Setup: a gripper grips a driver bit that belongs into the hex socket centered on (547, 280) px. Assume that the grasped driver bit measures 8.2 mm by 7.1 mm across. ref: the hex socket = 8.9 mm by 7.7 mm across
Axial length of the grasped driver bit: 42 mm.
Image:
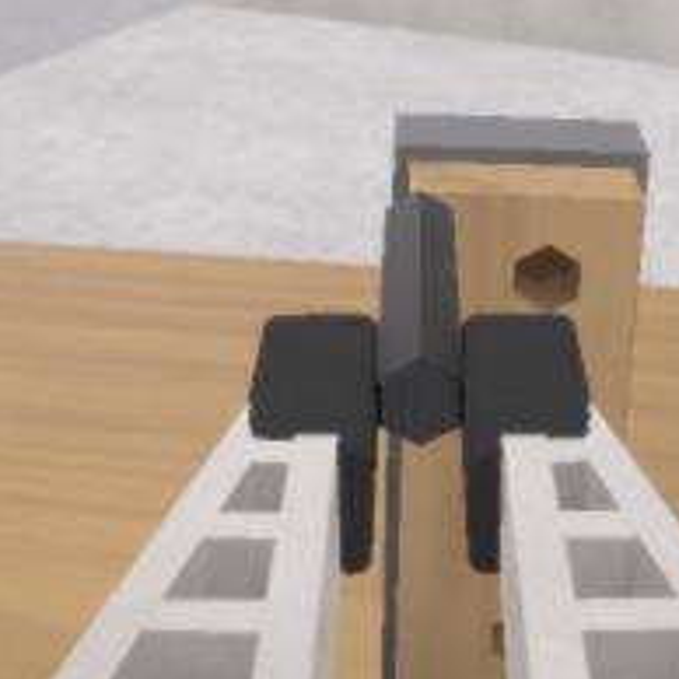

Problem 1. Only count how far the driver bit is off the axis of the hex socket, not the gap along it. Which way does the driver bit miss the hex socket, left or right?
left

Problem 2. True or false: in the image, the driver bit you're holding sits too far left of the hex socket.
True

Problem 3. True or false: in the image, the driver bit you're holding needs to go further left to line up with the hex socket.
False

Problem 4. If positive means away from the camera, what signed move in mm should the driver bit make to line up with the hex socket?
+12.7 mm
